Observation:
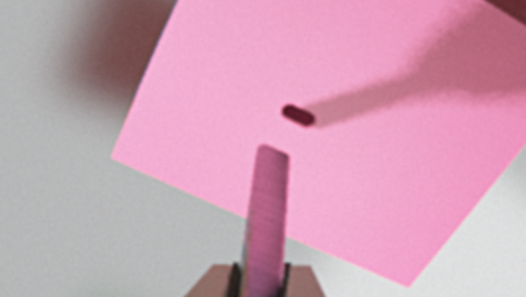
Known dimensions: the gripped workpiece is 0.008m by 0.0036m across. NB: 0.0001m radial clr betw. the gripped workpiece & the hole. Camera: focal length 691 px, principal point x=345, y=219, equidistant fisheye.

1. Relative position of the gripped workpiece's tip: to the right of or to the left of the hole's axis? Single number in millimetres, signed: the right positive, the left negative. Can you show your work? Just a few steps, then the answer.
Leading end at x=273, y=154, hole at x=298, y=115
Gap along the axis ≈ 11.4 mm
Pushed straight in, it lands at x=277, y=129
Its miss has a component of 18.6 px to the left
Scale that way ≈ 4.37 px/mm
Offset = 18.6 / 4.37 = 4.3 mm
So: -4.3
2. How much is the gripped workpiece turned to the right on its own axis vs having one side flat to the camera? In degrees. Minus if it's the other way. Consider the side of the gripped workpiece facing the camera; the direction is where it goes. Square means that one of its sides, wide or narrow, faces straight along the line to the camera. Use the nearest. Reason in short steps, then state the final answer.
Across its leading end, its midline runs from x=257, y=147 to x=289, y=162
Square to the camera, that would run from x=255, y=153 to x=291, y=156
So it's rolled about 21° to the right
So: +21
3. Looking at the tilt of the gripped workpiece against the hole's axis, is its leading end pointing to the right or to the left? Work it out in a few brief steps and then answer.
Leading end at x=273, y=154
30 mm back along its center line: x=264, y=241
If it were straight, that would be at x=259, y=240
The difference has a component of 5.4 px to the right
At about 5.52 px/mm, that's 5.4 / 5.52 = 1.0 mm
Its back end leans asin(1.0 / 30) = 2° that way, so its leading end points to the left
So: Left
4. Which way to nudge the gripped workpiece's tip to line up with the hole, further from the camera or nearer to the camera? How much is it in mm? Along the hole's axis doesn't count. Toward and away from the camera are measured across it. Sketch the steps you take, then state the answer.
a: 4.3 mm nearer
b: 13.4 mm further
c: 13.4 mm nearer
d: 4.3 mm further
Leading end at x=273, y=154, hole at x=298, y=115
Gap along the axis ≈ 11.4 mm
Pushed straight in, it lands at x=277, y=129
Its miss has a component of 16.6 px further from the camera
Scale that way ≈ 3.83 px/mm
Offset = 16.6 / 3.83 = 4.3 mm
So: a
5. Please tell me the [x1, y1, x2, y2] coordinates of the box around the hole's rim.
[281, 104, 315, 127]
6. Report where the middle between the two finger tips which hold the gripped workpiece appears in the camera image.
x=263, y=281
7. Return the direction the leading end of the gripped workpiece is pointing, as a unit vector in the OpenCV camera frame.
[-0.03, -0.60, 0.80]
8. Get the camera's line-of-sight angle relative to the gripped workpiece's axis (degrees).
31 degrees
